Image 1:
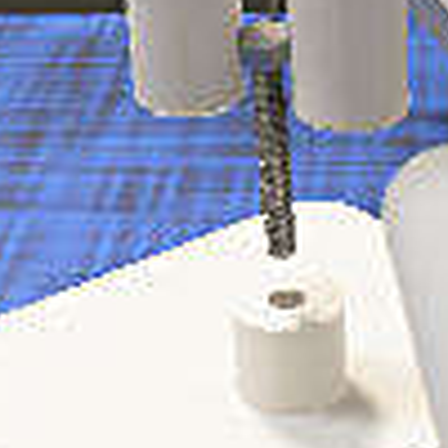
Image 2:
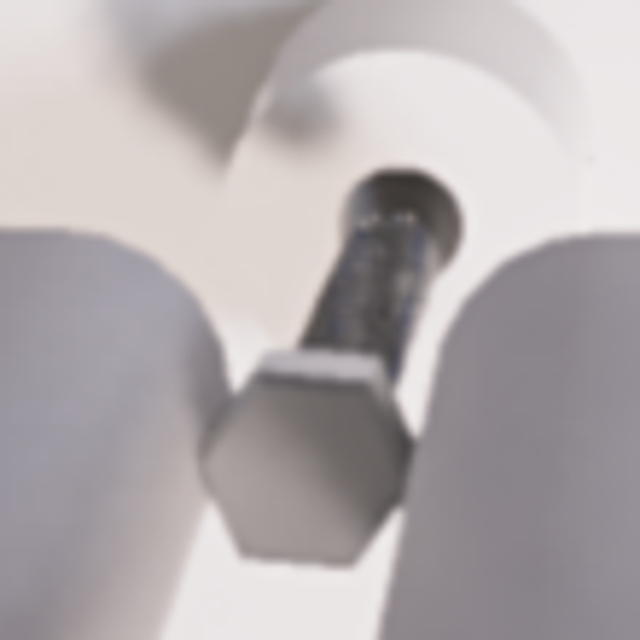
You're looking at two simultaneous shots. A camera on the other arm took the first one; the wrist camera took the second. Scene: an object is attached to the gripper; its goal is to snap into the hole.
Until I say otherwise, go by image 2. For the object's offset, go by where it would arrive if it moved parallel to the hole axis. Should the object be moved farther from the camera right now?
Yes
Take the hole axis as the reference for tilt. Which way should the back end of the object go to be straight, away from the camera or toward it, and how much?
Away from the camera, 5 degrees.
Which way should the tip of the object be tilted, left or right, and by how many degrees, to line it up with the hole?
Left, 2 degrees
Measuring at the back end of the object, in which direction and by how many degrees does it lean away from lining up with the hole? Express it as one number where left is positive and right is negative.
+2°
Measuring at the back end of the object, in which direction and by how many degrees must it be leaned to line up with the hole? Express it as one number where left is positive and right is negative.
-2°
